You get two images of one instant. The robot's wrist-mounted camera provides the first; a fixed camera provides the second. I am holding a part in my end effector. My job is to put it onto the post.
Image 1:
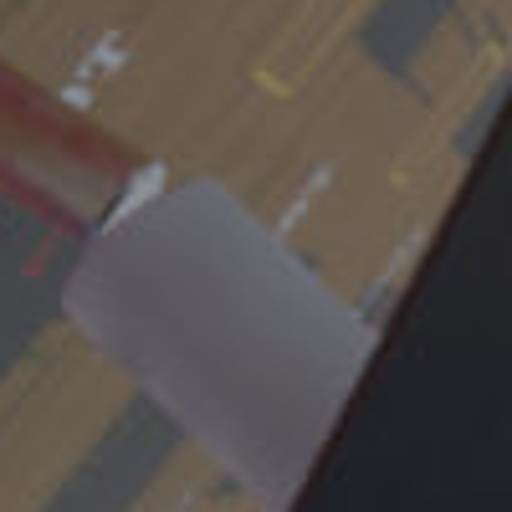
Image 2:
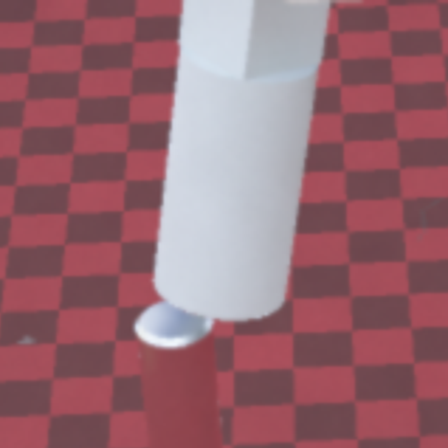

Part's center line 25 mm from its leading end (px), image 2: (250,52)
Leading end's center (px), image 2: (219,290)
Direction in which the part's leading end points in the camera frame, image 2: [-0.15, 0.81, 0.57]

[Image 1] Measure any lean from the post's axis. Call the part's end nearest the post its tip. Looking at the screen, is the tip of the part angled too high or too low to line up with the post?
Too high

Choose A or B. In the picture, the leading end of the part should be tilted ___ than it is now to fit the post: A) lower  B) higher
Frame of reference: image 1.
A
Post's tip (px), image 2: (173,319)
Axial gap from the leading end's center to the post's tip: 3.2 mm

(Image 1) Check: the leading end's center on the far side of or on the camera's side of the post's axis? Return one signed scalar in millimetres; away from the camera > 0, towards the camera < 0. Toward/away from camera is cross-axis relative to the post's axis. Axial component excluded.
-4.5

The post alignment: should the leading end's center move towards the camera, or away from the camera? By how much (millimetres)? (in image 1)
Away, 4.5 mm

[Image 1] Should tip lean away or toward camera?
toward

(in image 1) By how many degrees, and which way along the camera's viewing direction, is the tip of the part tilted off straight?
7.7° away from the camera
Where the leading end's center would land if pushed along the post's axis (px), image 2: (221,317)
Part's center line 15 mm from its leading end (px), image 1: (293,393)
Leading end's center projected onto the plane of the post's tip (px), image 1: (102,218)
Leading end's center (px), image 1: (142,245)
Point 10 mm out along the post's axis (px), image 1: (250,289)
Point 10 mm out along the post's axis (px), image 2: (165,234)

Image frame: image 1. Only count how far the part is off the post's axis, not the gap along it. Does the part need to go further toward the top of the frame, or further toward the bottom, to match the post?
Further toward the top

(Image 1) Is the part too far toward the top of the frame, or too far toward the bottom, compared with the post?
Too far toward the bottom
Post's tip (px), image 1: (131,210)
